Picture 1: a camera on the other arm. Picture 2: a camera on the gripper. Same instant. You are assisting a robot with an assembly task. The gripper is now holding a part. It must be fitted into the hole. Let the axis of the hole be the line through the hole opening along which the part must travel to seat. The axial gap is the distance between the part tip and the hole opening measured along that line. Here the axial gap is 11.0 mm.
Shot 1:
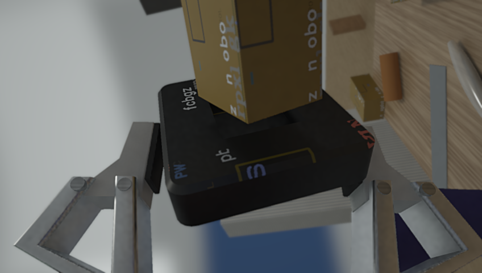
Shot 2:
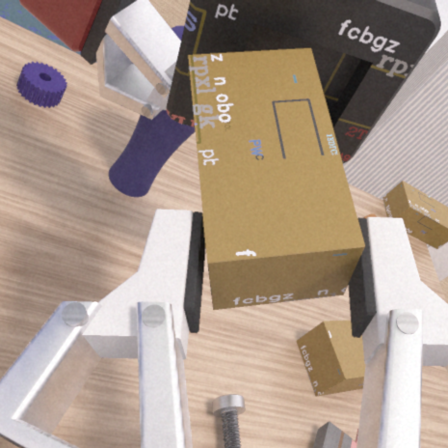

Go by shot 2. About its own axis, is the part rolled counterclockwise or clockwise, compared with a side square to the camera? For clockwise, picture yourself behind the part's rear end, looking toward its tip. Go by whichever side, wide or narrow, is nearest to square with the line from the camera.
Clockwise
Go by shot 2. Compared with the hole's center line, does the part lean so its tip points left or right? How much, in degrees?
Left, 10.4 deg
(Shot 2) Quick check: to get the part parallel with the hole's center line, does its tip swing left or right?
Right
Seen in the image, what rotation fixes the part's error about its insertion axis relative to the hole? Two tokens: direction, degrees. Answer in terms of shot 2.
clockwise 16.2
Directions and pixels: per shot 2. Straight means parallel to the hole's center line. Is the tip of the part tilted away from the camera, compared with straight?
No
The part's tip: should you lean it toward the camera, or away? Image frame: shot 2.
away
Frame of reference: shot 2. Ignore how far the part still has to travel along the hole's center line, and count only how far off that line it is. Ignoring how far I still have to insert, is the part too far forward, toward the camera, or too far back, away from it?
It's too far forward.
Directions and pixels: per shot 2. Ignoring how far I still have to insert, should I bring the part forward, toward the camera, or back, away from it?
I should bring it back.
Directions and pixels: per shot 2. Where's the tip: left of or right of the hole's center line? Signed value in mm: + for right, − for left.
-14
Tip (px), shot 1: (255, 97)
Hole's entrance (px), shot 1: (249, 103)
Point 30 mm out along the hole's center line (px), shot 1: (243, 22)
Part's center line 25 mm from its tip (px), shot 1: (246, 13)
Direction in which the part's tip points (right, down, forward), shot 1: [0.11, 0.89, 0.43]
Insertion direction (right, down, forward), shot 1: [0.08, 0.80, 0.60]
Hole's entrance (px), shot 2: (297, 82)
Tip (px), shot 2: (249, 86)
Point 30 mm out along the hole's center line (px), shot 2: (296, 152)
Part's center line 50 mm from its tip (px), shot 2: (275, 234)
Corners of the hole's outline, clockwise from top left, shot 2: (254, 23), (373, 62), (331, 130), (227, 100)
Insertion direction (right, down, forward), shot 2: [0.03, -0.82, 0.57]
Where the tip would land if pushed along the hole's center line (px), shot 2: (251, 63)
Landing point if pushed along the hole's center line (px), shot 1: (256, 125)
